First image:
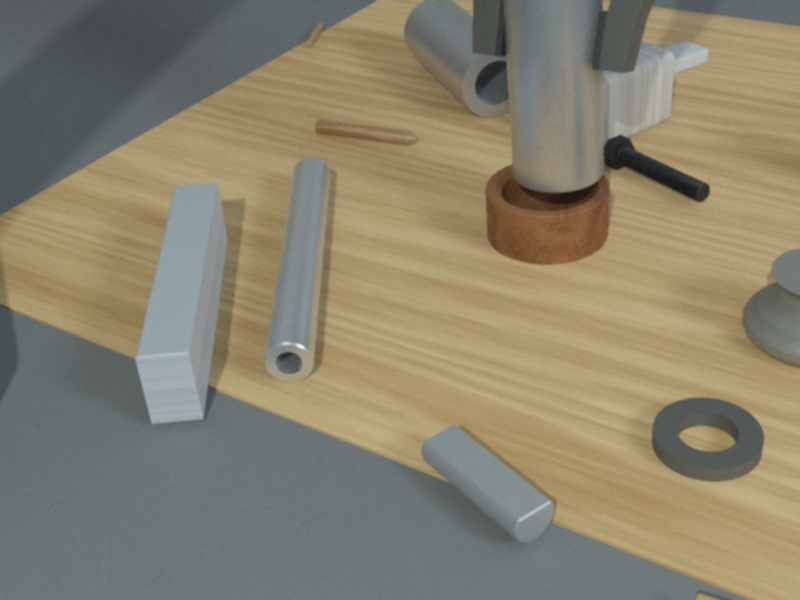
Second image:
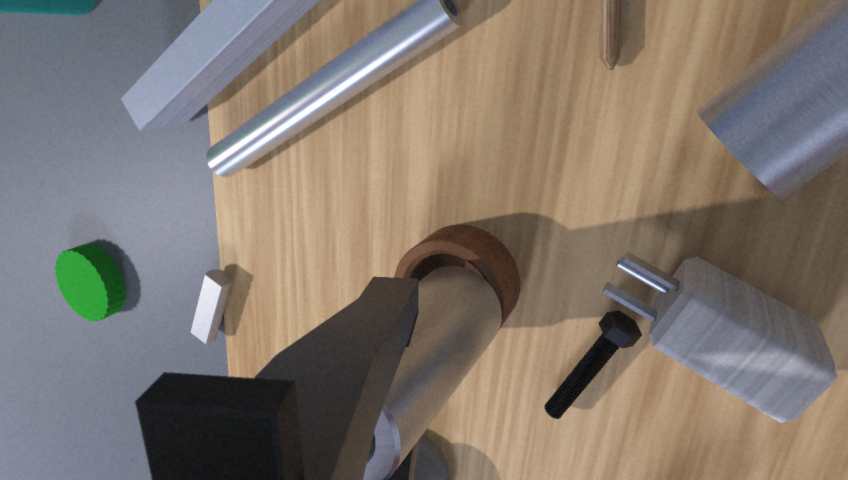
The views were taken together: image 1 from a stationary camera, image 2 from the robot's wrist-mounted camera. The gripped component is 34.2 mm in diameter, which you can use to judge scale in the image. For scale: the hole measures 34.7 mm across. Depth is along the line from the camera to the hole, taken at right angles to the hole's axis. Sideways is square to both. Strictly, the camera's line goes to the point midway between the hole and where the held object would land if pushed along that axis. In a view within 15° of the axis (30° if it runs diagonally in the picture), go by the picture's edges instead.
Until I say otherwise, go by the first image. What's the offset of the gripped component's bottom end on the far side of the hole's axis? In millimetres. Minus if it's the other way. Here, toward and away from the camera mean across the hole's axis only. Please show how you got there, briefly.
The first image: leading end at [558, 171], hole at [547, 186]
The second image: leading end at [457, 309], hole at [446, 297]
Let g be the gap along the axis, d the offset away from the first image's camera, and s the offset to the right in the first image
s ≈ 4.0 mm
In the first image it looks 5.5 mm out along the axis: 0.88 g + 0.48 d = 5.5
In the second image it looks 0.0 mm out along the axis: 0.56 g - 0.73 d + 0.4 s = 0.0
Solving: g = 3.6 mm, d = 4.9 mm
Final answer: 4.9
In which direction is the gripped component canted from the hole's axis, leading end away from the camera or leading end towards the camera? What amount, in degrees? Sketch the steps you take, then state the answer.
If it were straight, the gripped component would be seen about 62° from end-on
It's seen about 63° from end-on
Its back end leans 63 - 62 = 1° away from the camera, so its leading end points towards the camera
Final answer: 1° towards
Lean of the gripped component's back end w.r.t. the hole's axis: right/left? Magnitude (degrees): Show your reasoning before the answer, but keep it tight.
Leading end at [558, 171]
50 mm back along its center line: [554, 45]
If it were straight, that would be at [559, 45]
The difference has a component of 4.7 px left
At about 2.85 px/mm, that's 4.7 / 2.85 = 1.6 mm
Its back end leans asin(1.6 / 50) = 2° that way, so its leading end points right
Final answer: 2° left
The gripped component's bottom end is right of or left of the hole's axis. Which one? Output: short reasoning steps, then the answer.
Leading end at [558, 171], hole at [547, 186]
Gap along the axis ≈ 3.6 mm
Pushed straight in, it lands at [557, 179]
Its miss has a component of 10.7 px right
Scale that way ≈ 2.66 px/mm
Offset = 10.7 / 2.66 = 4.0 mm
Final answer: Right
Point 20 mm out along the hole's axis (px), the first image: [547, 137]
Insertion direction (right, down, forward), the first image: [0.07, 0.83, 0.56]
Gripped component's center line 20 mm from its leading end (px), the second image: [435, 331]
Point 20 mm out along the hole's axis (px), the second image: [424, 320]
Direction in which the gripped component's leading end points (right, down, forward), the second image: [0.42, -0.27, 0.86]
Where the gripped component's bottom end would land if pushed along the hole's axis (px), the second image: [461, 305]
